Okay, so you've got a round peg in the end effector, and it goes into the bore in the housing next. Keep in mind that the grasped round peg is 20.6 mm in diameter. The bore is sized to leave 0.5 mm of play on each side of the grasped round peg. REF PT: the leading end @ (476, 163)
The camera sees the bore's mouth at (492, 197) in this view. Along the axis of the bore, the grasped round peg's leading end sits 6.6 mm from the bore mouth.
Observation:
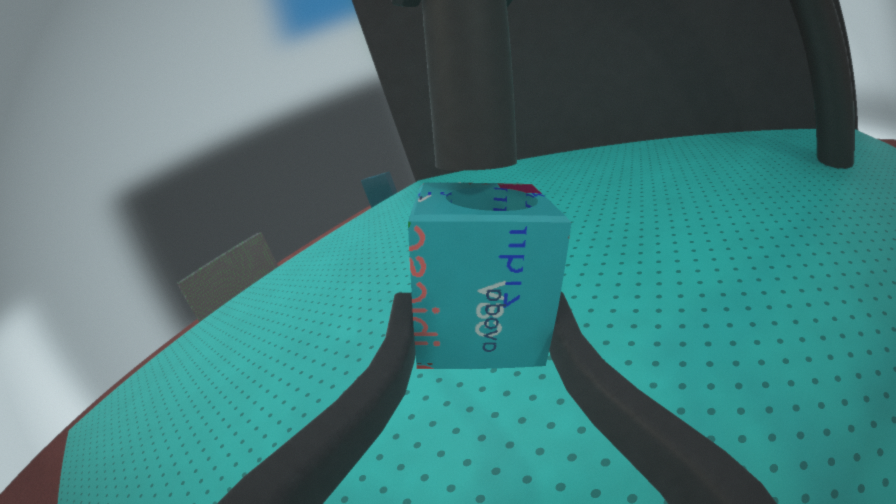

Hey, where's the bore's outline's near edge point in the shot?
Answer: (492, 210)
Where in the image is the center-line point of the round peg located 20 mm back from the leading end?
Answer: (471, 85)
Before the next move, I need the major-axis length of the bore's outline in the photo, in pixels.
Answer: 92 px
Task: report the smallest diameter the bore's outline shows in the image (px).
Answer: 23 px
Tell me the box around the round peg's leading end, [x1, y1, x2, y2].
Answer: [436, 157, 516, 170]
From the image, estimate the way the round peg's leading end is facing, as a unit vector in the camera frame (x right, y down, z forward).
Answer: [0.08, 0.92, 0.39]
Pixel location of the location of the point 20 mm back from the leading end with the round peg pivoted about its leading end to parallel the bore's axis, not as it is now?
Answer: (477, 84)
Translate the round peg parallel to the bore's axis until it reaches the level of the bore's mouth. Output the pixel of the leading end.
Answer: (475, 188)
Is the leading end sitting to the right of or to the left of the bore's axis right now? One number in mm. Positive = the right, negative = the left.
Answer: -4.1
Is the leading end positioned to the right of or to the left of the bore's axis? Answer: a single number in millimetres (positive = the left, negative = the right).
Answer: 4.1
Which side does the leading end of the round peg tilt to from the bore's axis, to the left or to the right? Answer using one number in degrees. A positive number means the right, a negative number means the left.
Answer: 4
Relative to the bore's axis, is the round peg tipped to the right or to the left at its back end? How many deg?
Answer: left, 4 degrees
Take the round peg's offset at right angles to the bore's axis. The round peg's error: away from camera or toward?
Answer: Away from the camera.
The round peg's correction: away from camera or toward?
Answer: Toward the camera.
